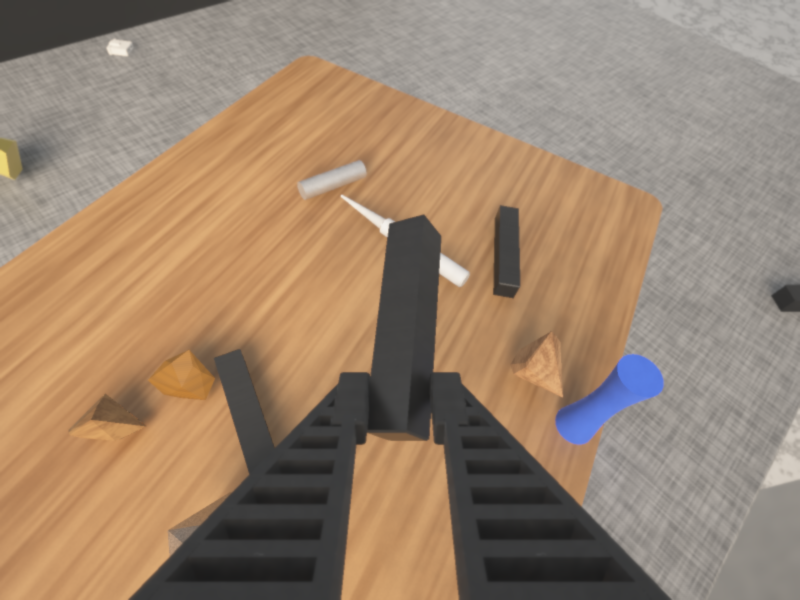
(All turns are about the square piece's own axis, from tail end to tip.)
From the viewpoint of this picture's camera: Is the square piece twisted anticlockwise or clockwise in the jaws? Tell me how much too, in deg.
30 degrees anticlockwise

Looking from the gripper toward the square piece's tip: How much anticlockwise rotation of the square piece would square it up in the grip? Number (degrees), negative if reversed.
-30

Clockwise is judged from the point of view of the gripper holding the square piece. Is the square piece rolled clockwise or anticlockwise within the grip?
Anticlockwise

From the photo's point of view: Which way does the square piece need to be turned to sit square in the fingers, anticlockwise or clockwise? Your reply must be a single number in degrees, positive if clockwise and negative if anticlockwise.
30
